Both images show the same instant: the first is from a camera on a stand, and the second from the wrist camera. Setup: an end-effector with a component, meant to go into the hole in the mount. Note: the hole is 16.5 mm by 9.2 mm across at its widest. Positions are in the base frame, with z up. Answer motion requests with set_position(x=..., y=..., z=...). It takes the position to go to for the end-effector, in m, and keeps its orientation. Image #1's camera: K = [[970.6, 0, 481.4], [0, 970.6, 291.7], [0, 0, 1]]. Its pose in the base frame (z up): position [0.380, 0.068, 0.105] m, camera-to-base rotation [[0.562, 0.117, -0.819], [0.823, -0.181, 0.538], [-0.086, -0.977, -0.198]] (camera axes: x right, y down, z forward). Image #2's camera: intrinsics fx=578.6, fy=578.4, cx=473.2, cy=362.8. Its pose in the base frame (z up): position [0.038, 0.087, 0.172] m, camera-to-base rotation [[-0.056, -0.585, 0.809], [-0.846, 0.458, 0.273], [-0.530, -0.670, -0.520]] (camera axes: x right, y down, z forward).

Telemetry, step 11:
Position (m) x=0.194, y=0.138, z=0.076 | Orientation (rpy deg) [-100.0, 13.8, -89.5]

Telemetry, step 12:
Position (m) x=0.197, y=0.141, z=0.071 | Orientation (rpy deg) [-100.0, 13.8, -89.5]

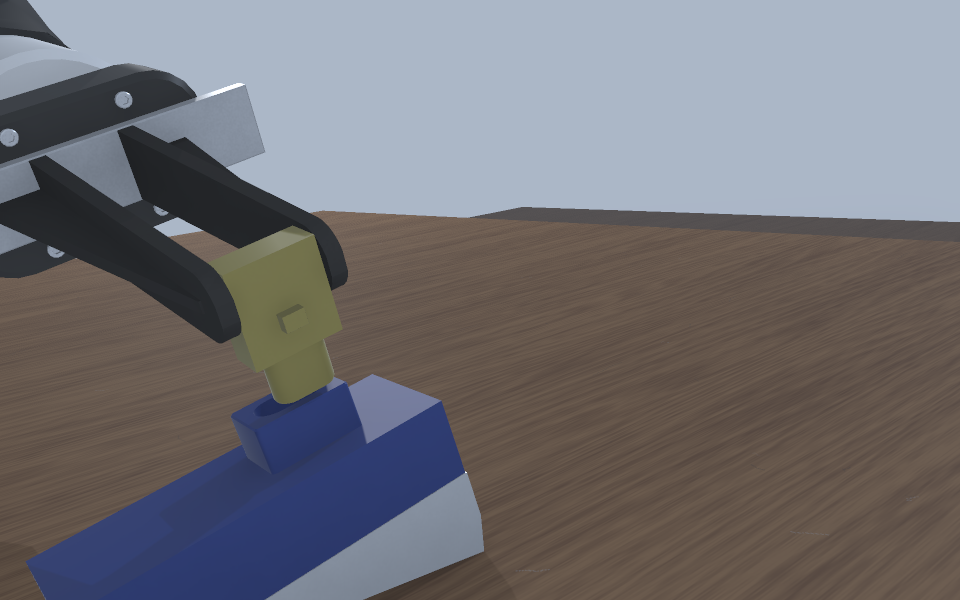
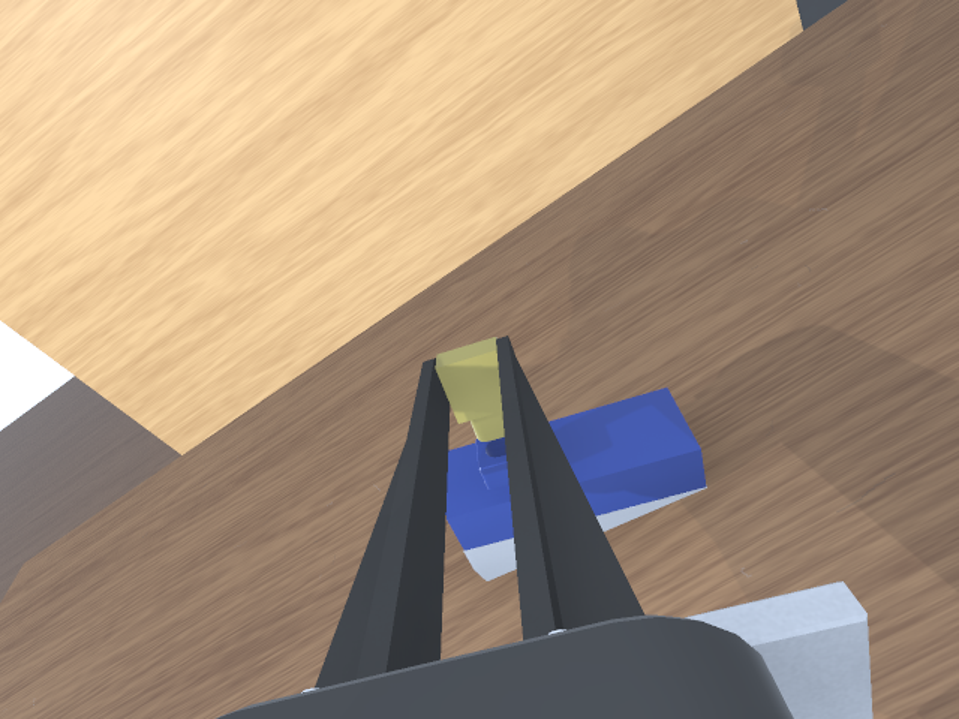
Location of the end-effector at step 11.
x=0.194, y=0.138, z=0.076

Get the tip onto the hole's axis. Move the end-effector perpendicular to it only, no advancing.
set_position(x=0.192, y=0.138, z=0.070)

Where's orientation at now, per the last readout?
[-100.0, 13.8, -89.5]
